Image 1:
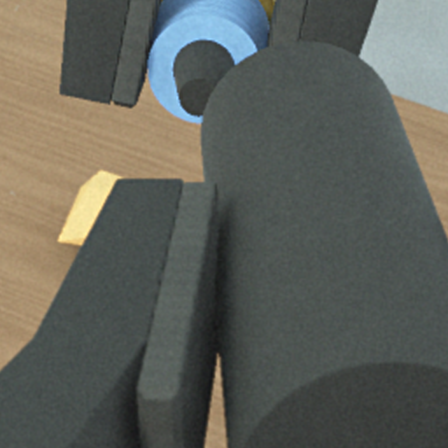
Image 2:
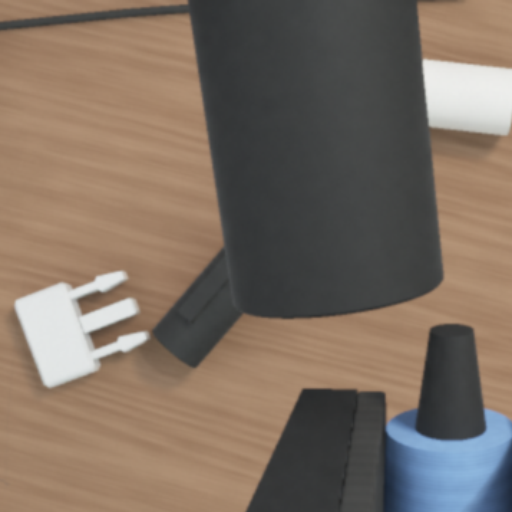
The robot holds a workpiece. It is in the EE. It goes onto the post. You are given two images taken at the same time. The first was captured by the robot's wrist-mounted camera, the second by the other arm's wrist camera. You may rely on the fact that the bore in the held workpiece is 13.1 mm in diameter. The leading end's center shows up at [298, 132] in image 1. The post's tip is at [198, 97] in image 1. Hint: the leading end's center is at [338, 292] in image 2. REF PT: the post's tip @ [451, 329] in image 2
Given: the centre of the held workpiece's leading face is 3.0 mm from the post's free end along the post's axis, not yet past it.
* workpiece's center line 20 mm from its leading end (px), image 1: [323, 240]
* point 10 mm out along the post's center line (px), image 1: [191, 136]
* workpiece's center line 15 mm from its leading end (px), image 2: [314, 97]
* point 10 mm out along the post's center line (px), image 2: [453, 203]
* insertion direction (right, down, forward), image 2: [0.03, 0.93, 0.35]
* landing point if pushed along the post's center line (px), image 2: [339, 328]
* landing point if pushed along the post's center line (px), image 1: [298, 121]
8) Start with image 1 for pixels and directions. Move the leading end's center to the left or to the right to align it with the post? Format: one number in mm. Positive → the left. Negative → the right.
8.8
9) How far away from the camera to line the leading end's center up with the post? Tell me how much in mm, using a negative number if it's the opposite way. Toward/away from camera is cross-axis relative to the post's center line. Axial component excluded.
-1.3
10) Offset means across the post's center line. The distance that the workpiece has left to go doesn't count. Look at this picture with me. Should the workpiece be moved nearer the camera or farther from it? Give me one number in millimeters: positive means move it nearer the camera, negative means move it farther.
+1.3 mm
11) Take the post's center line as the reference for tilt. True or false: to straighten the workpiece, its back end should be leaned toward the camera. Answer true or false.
true
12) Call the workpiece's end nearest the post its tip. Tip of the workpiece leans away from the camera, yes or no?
No
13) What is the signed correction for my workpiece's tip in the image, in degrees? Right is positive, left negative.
5.6°
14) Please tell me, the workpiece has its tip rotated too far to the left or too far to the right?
Too far to the left.
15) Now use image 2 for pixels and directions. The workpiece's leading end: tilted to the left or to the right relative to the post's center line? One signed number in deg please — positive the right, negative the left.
5.8
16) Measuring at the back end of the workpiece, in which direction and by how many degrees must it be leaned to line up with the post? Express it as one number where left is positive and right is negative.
-5.8°
